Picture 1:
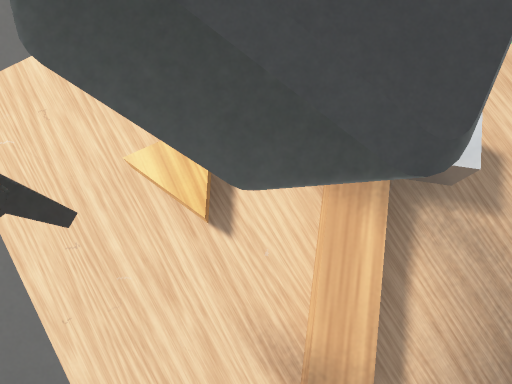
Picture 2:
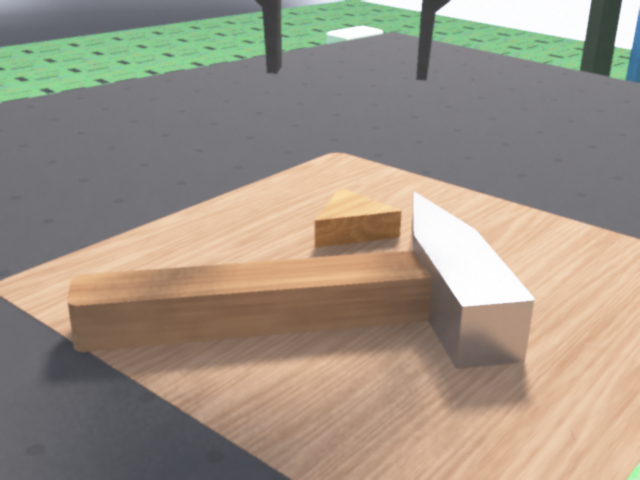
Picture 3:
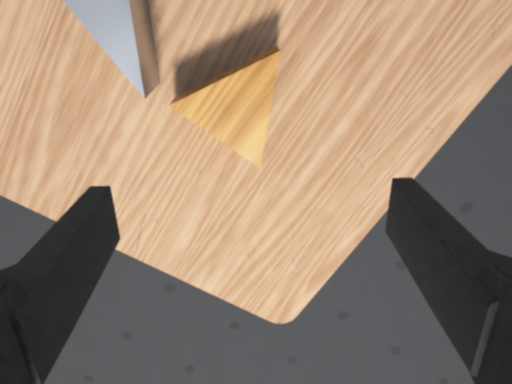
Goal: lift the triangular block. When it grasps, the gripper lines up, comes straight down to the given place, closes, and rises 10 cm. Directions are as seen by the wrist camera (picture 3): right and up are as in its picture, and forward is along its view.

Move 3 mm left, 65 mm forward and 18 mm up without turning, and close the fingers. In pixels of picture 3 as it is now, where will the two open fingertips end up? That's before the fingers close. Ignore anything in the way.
(160, 161) and (331, 157)

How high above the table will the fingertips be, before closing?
21 mm

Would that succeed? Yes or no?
No

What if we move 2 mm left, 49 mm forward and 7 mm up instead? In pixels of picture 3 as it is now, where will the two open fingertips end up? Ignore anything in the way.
(154, 187) and (343, 182)

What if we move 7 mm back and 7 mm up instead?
(106, 186) and (397, 178)

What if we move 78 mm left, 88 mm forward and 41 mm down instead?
(14, 290) and (165, 286)
